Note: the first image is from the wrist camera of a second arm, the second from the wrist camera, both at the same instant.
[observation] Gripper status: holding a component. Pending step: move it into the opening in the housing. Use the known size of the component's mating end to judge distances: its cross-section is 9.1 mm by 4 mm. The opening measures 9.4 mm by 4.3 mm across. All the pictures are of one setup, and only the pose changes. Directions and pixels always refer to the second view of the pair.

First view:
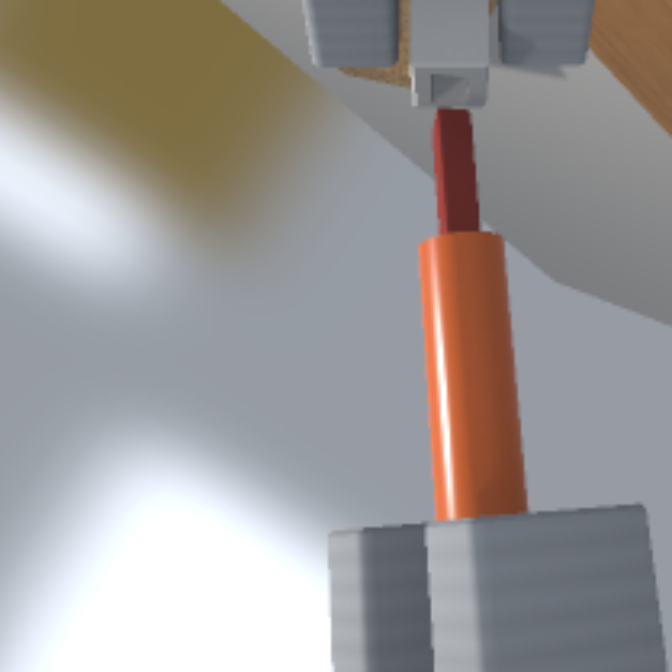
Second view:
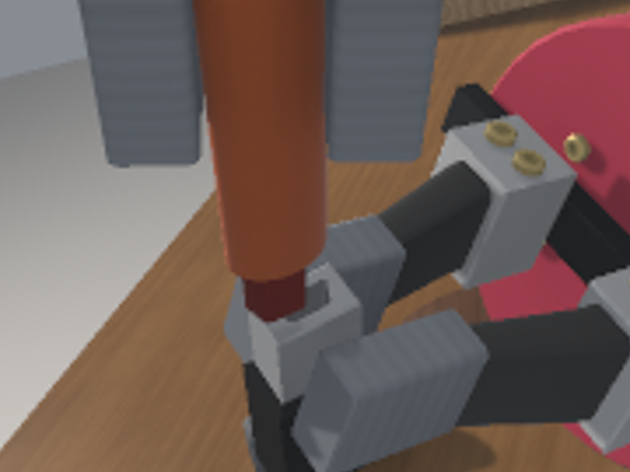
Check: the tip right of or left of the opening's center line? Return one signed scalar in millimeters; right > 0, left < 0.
-3
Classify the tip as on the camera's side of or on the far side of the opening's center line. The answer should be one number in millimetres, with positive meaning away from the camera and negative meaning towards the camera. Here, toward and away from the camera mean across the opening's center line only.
-2
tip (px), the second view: (280, 305)
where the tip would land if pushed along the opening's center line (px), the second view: (281, 315)

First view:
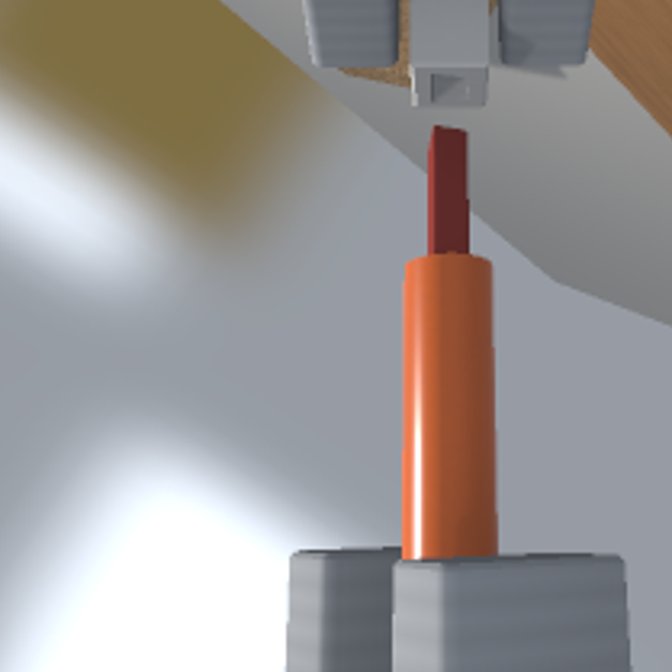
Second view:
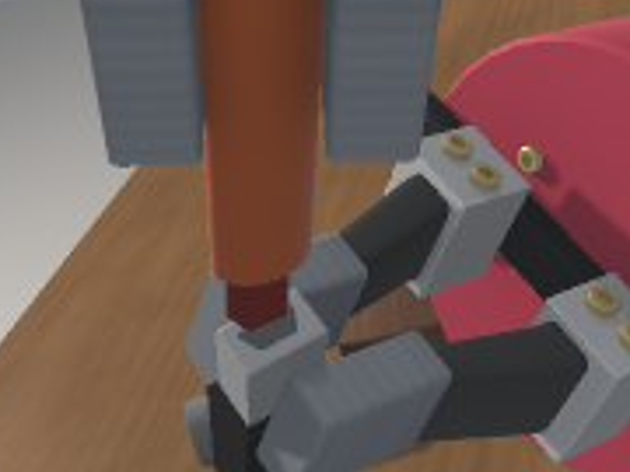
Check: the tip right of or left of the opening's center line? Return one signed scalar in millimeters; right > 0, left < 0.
-1
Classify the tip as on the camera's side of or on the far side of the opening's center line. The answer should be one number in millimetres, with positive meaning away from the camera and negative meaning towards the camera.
-1
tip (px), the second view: (261, 313)
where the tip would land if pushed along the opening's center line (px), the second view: (261, 333)

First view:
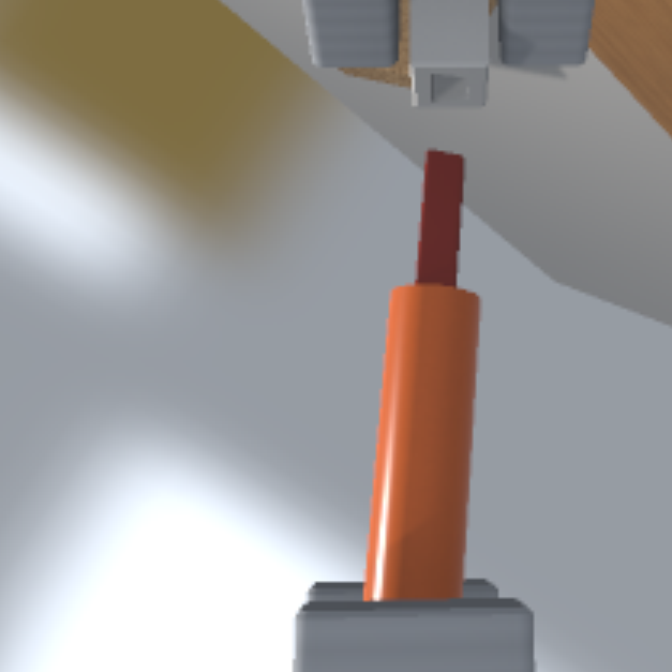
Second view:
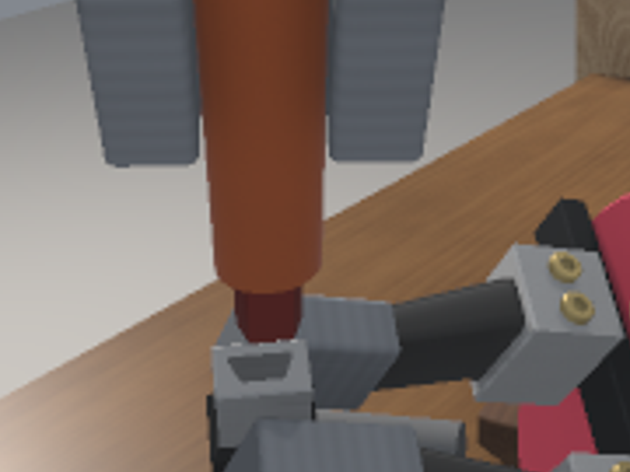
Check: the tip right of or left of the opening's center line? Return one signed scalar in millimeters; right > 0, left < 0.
1
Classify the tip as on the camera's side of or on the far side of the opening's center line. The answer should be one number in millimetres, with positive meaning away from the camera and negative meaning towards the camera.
1
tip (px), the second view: (270, 330)
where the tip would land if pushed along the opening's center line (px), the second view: (270, 363)

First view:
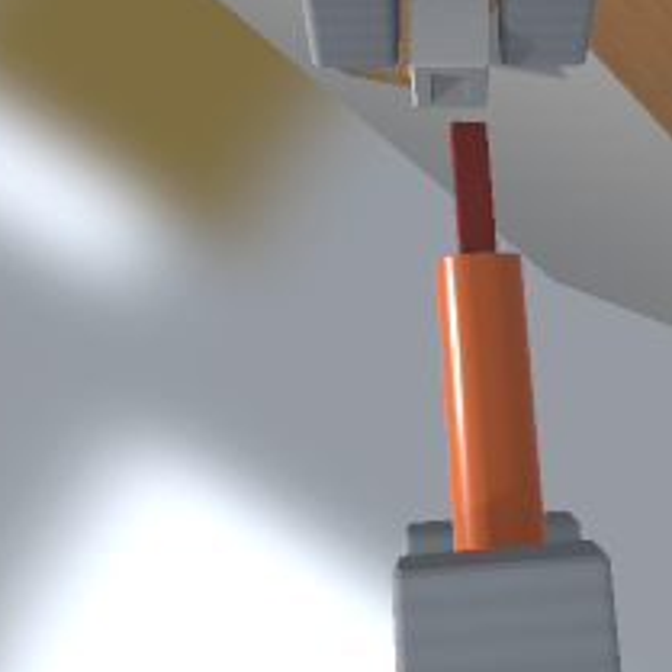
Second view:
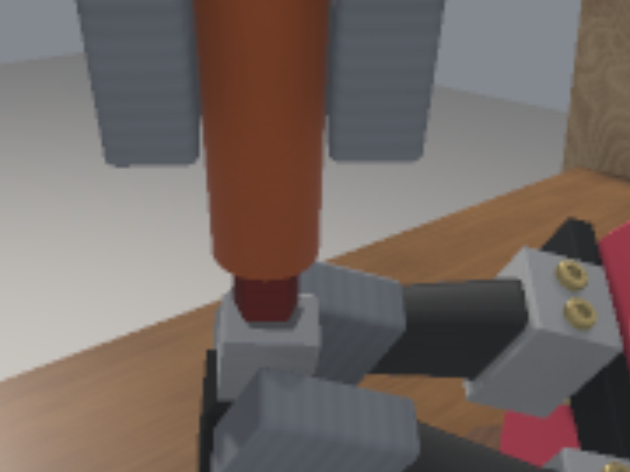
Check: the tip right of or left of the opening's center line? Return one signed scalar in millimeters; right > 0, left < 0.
-1
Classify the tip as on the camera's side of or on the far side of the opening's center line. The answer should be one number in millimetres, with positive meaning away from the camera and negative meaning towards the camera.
-2
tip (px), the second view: (266, 310)
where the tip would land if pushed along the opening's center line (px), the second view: (263, 328)

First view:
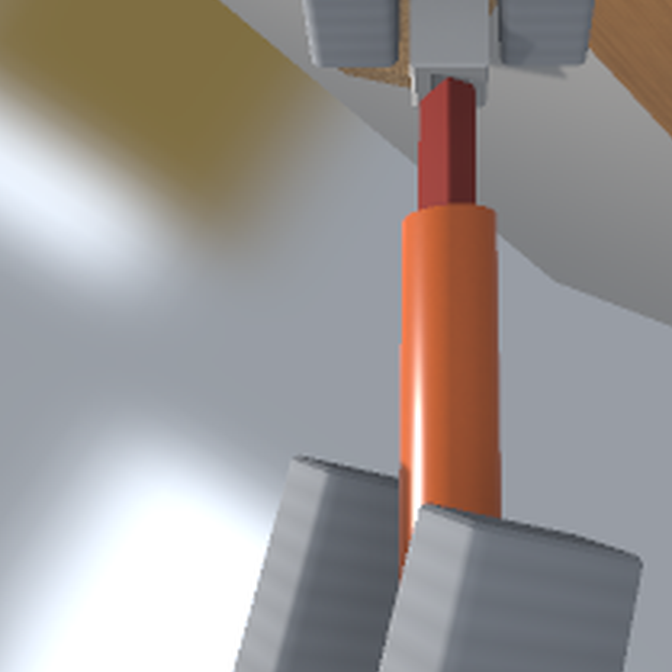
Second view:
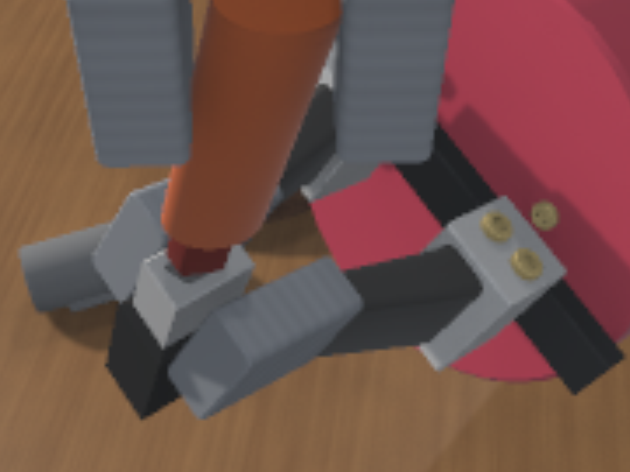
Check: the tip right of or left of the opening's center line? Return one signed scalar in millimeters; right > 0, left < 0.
0
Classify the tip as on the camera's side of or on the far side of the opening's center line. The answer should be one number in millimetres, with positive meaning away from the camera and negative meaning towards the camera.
0
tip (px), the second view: (199, 261)
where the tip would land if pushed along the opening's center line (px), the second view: (199, 262)

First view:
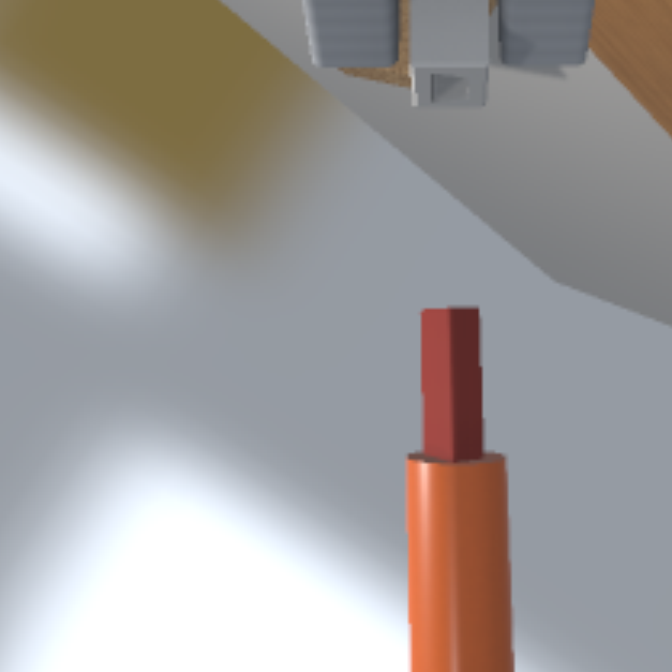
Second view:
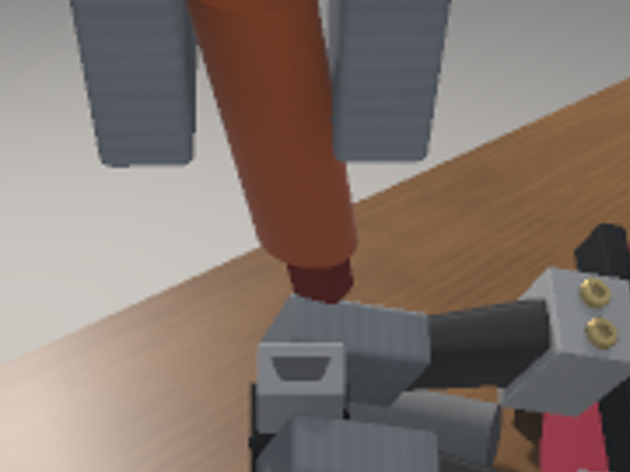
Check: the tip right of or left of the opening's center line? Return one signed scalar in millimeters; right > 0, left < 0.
2
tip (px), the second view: (319, 288)
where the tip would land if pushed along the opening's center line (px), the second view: (315, 368)
